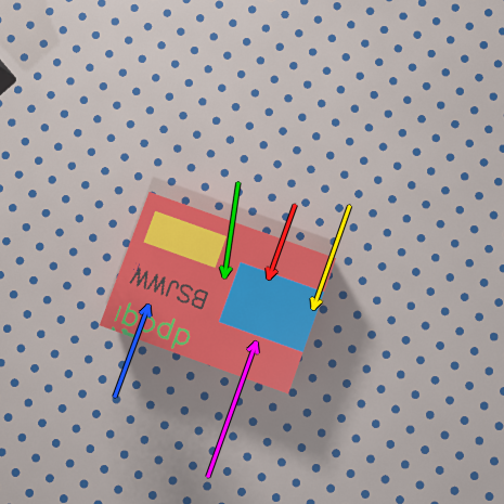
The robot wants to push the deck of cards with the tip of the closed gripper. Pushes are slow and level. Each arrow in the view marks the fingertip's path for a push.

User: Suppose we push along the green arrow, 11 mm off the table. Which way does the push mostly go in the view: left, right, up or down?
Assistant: down

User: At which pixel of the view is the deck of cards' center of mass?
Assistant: (221, 291)

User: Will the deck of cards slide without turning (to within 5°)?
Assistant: Yes.
